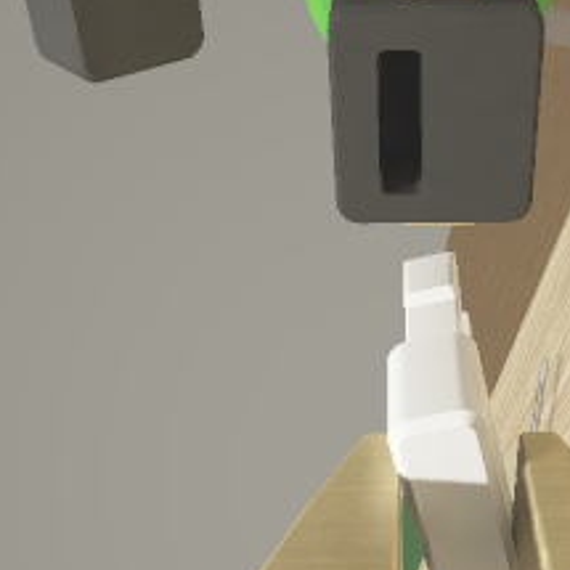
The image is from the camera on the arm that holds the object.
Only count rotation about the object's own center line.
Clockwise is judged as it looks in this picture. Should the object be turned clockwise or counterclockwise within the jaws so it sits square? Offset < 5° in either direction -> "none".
Clockwise

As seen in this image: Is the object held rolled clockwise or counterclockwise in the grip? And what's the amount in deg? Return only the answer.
13° counterclockwise

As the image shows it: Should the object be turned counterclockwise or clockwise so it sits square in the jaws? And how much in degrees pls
13° clockwise

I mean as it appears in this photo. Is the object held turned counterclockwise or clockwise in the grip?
Counterclockwise
